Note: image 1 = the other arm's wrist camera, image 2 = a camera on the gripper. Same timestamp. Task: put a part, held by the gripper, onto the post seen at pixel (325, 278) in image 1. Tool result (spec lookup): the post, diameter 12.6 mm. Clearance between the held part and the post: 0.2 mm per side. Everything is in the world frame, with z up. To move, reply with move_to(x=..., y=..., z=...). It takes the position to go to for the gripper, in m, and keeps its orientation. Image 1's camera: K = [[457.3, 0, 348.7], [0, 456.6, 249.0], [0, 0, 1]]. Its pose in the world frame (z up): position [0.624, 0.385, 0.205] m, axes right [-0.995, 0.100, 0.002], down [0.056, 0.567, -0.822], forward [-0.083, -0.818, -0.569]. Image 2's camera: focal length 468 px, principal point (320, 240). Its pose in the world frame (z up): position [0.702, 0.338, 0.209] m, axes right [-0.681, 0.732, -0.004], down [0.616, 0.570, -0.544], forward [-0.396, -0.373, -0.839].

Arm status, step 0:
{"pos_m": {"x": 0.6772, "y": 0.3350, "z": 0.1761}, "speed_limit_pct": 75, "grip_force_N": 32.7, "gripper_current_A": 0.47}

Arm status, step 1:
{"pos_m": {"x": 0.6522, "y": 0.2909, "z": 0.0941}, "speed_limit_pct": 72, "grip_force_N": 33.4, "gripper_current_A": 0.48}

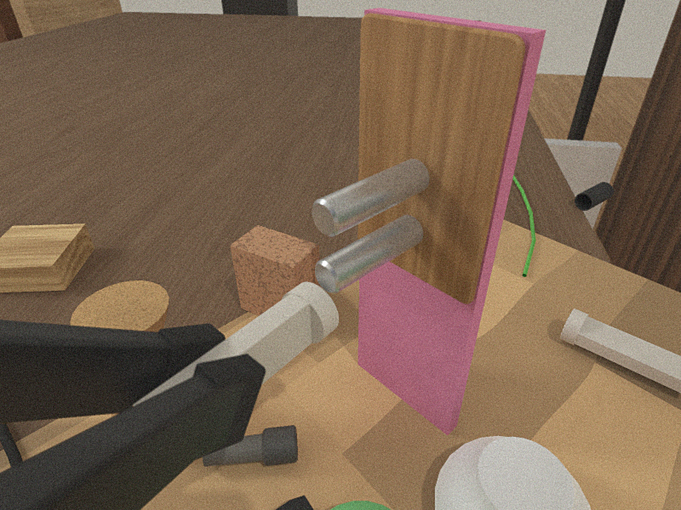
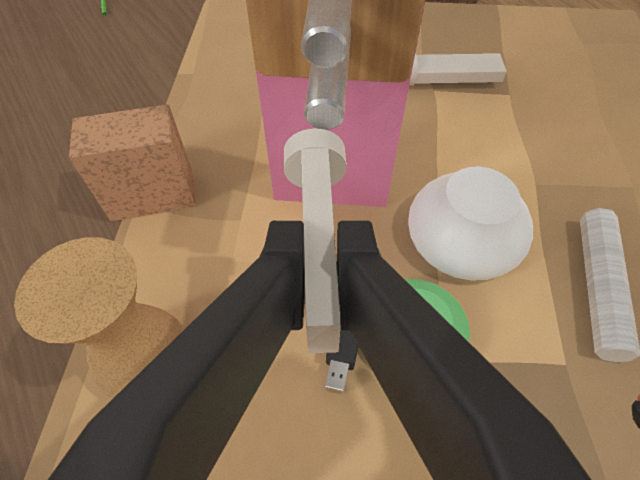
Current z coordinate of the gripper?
0.0941
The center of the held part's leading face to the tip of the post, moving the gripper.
move_to(x=0.6492, y=0.2924, z=0.1077)
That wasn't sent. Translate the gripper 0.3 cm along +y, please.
move_to(x=0.6522, y=0.2939, z=0.0941)
